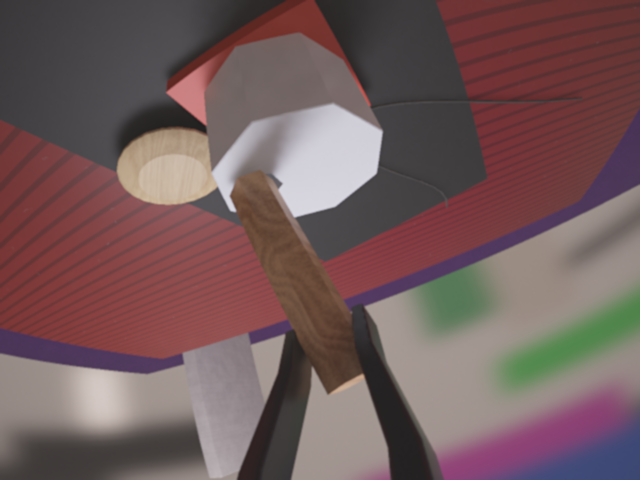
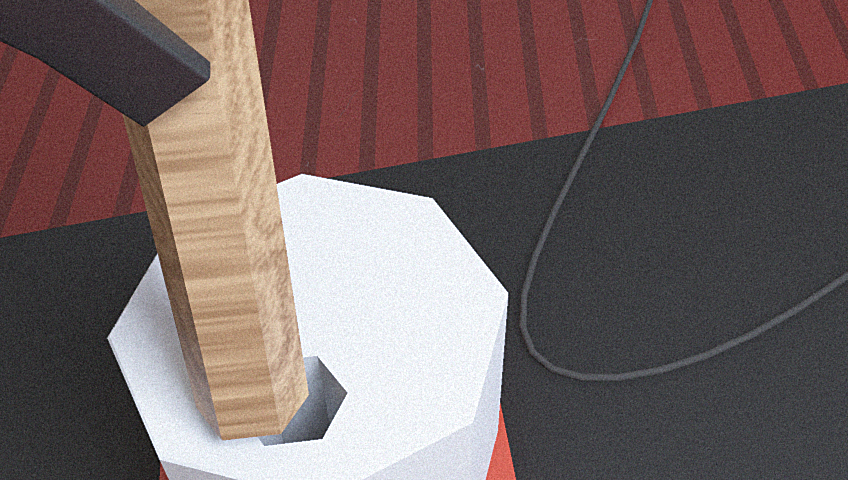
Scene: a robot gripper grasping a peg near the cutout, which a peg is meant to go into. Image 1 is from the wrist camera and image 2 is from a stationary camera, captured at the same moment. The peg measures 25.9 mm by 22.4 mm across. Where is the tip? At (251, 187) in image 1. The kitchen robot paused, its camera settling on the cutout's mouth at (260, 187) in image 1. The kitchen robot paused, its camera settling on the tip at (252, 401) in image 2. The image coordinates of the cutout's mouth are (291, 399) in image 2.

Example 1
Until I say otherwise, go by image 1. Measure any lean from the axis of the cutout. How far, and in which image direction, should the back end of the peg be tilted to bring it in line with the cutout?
12° to the left
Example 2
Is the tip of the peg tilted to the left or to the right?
The tip is tilted to the left.
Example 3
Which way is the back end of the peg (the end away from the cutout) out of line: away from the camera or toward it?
Toward it
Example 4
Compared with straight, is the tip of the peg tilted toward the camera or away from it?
The tip is tilted 6° away from the camera.
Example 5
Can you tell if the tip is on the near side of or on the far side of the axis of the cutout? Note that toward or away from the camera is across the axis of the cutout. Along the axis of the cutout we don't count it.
near side
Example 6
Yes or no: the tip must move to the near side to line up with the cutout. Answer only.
no
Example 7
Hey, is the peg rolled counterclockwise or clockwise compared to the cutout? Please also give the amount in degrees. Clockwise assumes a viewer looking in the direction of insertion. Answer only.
0 degrees
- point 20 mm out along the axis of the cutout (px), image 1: (267, 216)
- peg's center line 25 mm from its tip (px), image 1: (268, 220)
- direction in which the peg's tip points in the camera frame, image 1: [-0.46, -0.75, 0.47]
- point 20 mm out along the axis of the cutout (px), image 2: (280, 351)
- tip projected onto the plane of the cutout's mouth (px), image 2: (255, 409)
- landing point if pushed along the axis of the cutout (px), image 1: (250, 182)
